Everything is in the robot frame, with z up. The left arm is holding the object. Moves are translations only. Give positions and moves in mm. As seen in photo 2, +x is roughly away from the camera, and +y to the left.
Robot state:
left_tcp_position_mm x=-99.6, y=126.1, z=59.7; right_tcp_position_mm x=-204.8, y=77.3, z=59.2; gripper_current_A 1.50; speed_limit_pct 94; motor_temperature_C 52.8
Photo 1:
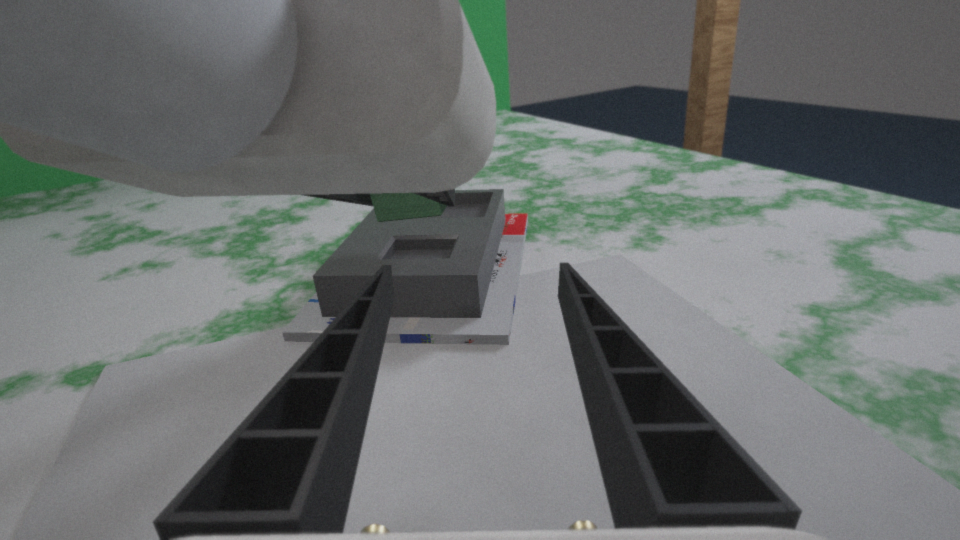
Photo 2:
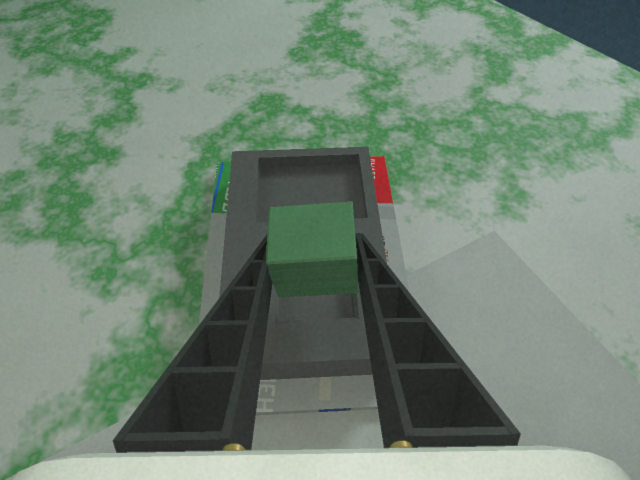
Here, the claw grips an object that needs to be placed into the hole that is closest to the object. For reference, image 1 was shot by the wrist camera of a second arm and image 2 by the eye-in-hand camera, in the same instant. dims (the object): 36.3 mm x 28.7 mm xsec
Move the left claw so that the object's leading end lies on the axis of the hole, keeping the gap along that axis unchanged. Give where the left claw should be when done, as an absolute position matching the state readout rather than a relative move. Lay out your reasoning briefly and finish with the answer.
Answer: Now at x=-99.6, y=126.1, z=59.7
Move by x=0.0, y=1.2, z=0.0
x: -99.6 + 0.0 = -99.6
y: 126.1 + 1.2 = 127.3
z: 59.7 + 0.0 = 59.7
=> x=-99.6, y=127.3, z=59.7
